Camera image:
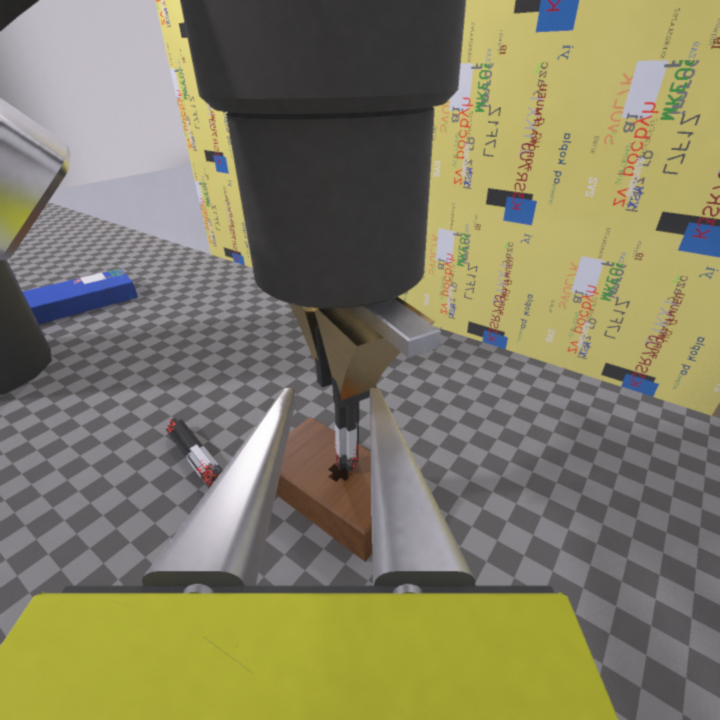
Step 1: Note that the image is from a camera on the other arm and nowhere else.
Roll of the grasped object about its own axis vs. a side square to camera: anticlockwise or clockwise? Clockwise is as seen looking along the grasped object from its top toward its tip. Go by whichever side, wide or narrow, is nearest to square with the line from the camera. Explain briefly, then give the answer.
Across its tip, its midline runs from (337, 467) to (356, 459)
Square to the camera, that would run from (336, 463) to (357, 463)
So it's rolled about 27° anticlockwise
Answer: anticlockwise
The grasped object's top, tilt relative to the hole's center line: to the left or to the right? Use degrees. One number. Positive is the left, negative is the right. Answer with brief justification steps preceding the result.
Tip at (347, 463)
30 mm back along its center line: (347, 416)
If it were straight, that would be at (345, 415)
The difference has a component of 2.0 px to the right
At about 2.34 px/mm, that's 2.0 / 2.34 = 0.9 mm
Its top leans asin(0.9 / 30) = 2° that way, so its tip points to the left
Answer: -2
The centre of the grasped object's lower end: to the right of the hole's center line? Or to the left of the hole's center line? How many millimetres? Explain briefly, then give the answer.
Tip at (347, 463), hole at (340, 472)
Gap along the axis ≈ 1.4 mm
Pushed straight in, it lands at (347, 465)
Its miss has a component of 7.5 px to the right
Scale that way ≈ 2.14 px/mm
Offset = 7.5 / 2.14 = 3.5 mm
Answer: right, 3.5 mm
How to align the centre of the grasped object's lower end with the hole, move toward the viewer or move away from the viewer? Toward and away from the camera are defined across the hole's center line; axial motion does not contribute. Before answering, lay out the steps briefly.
Tip at (347, 463), hole at (340, 472)
Gap along the axis ≈ 1.4 mm
Pushed straight in, it lands at (347, 465)
Its miss has a component of 6.1 px away from the viewer
Scale that way ≈ 1.65 px/mm
Offset = 6.1 / 1.65 = 3.7 mm
Answer: toward
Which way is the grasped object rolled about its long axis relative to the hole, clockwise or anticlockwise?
clockwise
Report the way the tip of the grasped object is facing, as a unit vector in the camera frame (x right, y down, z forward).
[-0.02, 0.81, 0.59]
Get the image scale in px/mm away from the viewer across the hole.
1.7
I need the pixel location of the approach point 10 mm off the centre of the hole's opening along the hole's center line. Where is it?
(339, 456)
